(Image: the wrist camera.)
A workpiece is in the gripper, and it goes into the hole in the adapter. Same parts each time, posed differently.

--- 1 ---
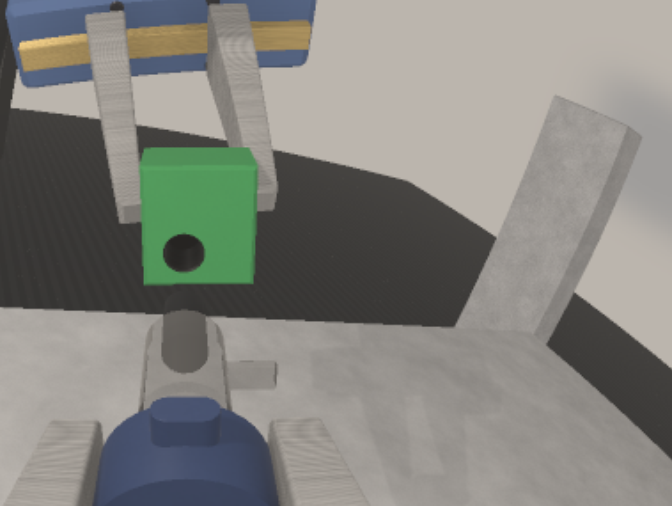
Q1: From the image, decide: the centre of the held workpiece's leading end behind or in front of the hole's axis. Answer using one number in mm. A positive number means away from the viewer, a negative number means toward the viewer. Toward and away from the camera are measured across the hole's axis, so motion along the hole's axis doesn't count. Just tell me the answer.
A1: 0.0
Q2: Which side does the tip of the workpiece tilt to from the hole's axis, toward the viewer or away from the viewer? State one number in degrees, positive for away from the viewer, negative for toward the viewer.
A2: 0
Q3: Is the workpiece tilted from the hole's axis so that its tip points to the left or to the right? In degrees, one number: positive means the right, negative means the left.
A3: 0
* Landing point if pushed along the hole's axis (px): [183, 253]

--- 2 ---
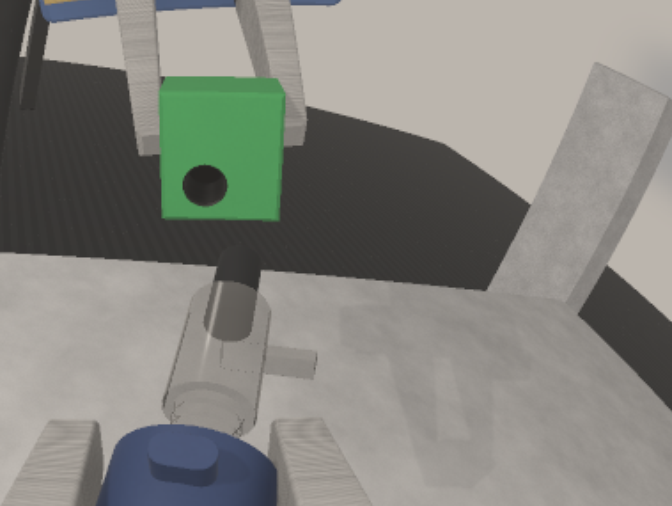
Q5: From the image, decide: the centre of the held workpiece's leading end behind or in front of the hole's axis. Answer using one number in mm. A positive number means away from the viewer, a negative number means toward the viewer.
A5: 5.0
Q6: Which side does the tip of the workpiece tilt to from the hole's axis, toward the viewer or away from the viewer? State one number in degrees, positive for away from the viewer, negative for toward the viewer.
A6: -11
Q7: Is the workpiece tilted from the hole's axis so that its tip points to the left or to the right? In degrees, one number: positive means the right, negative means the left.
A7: 9
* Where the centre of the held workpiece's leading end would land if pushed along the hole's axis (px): [236, 205]

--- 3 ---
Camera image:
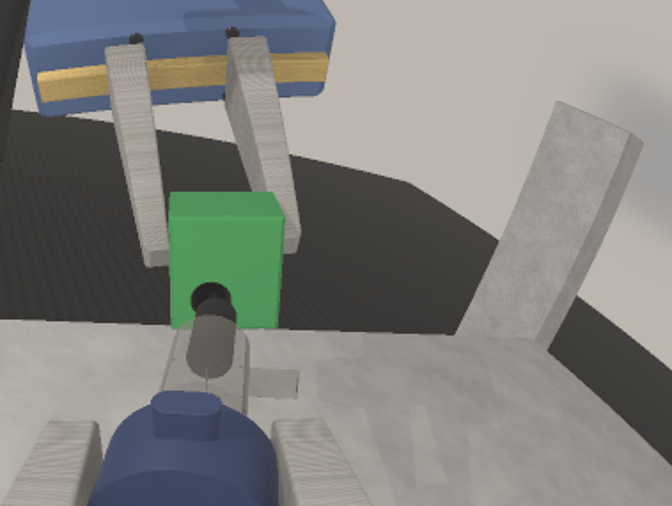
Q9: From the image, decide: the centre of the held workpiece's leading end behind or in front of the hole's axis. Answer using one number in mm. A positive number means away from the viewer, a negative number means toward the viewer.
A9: -10.2
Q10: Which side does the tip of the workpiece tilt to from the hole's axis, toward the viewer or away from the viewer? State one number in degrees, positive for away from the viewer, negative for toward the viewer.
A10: 3
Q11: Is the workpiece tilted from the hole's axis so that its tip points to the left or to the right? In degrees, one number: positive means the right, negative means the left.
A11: 7
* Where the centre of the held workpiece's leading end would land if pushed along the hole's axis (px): [210, 263]
